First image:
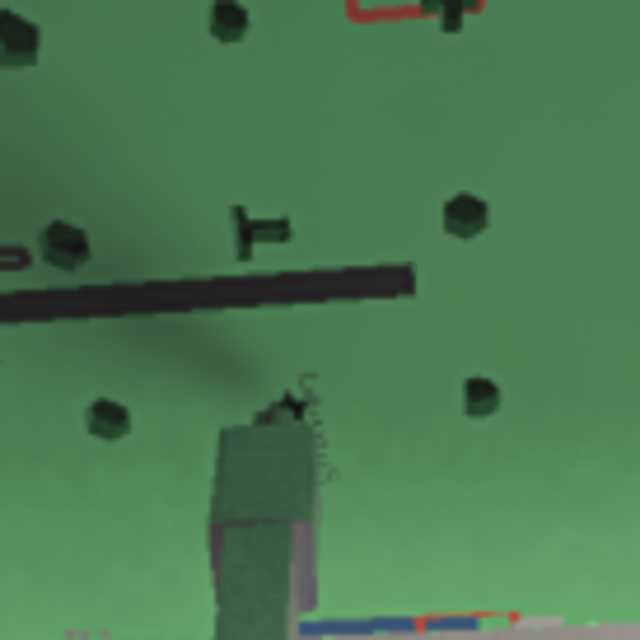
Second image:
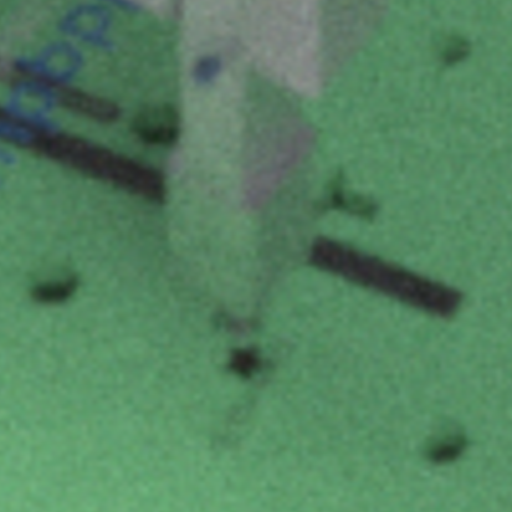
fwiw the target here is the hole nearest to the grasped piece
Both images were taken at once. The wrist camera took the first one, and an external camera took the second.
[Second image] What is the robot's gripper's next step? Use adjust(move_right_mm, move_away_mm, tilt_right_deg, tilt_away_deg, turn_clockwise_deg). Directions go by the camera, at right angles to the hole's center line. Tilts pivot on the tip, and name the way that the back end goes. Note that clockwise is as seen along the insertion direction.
adjust(0.2, -1.5, -3, 2, -4)
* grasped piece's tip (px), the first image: [275, 416]
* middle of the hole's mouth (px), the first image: [290, 409]
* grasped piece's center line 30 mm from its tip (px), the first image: [259, 617]
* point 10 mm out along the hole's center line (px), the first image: [279, 468]
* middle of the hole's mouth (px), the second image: [244, 361]
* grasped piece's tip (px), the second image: [239, 324]
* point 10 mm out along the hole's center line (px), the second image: [238, 286]
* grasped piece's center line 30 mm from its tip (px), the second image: [242, 99]
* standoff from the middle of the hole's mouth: 3 mm
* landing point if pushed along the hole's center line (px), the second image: [240, 347]
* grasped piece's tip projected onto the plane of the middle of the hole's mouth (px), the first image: [278, 399]
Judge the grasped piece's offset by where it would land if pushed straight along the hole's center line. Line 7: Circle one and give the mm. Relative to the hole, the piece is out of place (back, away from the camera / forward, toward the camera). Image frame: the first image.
Forward, toward the camera, 1 mm
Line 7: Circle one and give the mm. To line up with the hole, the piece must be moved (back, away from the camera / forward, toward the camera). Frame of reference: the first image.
Back, away from the camera, 1 mm
